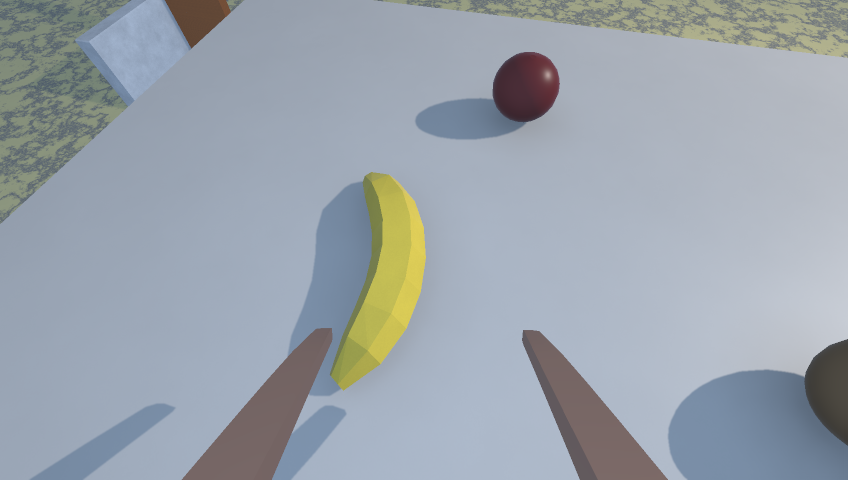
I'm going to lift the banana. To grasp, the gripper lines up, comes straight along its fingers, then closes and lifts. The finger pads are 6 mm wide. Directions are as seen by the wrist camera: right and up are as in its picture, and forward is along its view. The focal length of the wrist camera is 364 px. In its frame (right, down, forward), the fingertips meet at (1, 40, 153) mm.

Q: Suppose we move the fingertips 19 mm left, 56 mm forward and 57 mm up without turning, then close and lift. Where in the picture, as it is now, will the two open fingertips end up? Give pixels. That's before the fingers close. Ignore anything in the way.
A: (323, 209) and (462, 210)

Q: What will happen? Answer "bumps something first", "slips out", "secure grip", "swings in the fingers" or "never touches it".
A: never touches it

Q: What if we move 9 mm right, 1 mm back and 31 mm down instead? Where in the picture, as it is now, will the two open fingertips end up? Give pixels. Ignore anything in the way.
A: (353, 408) and (546, 410)
